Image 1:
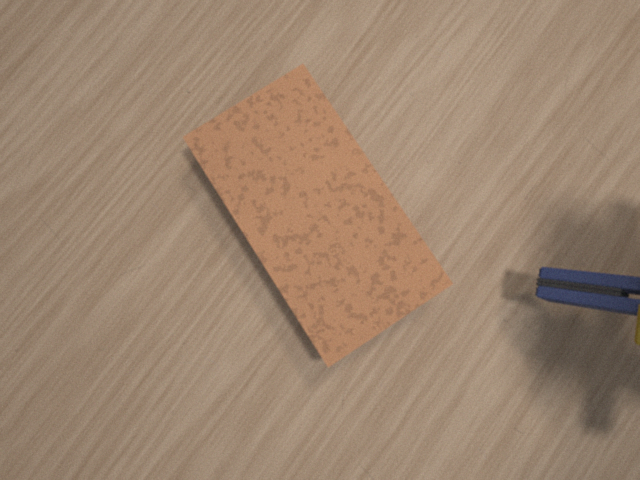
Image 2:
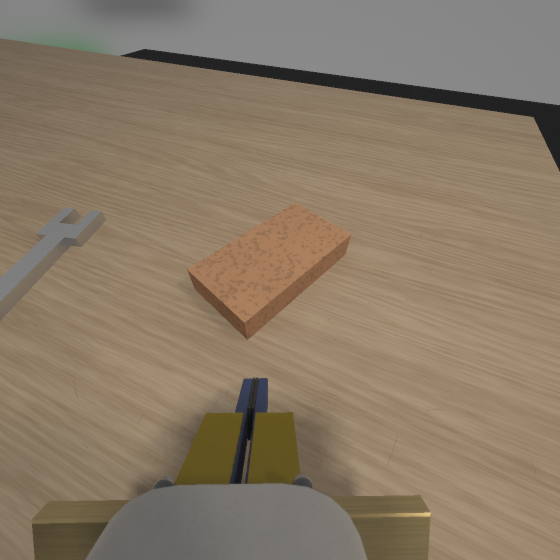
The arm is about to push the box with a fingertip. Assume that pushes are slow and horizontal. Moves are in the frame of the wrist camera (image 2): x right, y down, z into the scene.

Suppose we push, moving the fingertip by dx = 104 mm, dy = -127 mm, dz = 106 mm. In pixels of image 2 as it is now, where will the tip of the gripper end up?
[376, 208]

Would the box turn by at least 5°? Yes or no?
No

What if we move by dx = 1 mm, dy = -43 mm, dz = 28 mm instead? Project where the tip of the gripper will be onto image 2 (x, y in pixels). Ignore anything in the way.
[261, 306]
